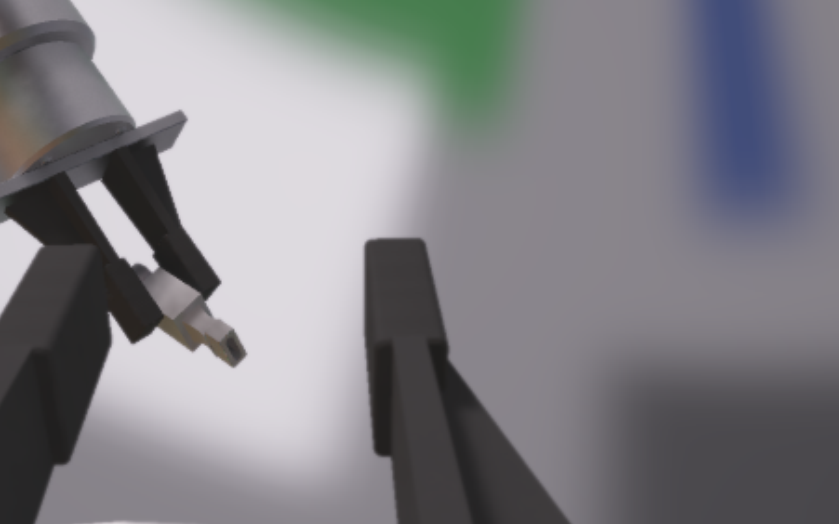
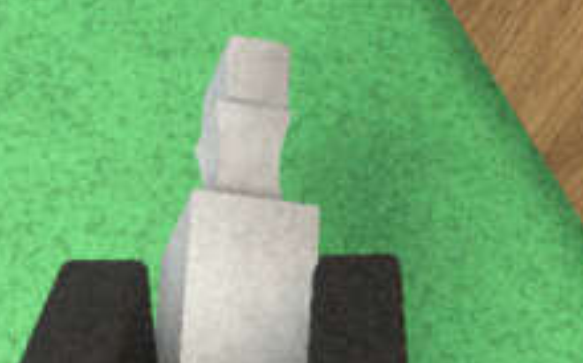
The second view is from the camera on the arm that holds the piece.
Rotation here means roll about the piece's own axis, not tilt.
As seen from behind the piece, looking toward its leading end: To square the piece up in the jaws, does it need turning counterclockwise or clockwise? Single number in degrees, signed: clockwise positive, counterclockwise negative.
-18
